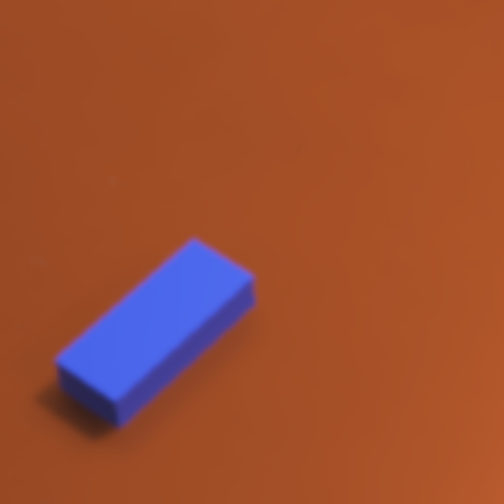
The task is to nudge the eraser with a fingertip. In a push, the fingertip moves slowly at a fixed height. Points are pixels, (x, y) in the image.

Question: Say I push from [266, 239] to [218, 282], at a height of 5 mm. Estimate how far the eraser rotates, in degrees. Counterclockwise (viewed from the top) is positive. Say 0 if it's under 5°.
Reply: 0
